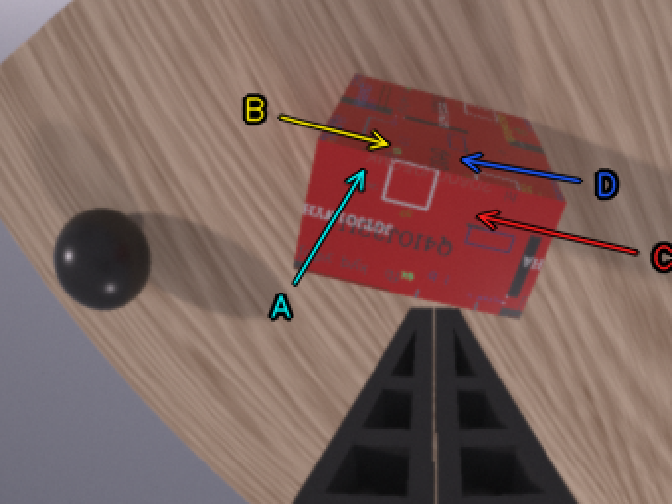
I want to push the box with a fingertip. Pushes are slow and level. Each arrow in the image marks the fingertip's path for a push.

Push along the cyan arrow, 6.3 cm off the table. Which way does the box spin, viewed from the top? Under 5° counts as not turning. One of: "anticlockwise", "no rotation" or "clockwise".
clockwise
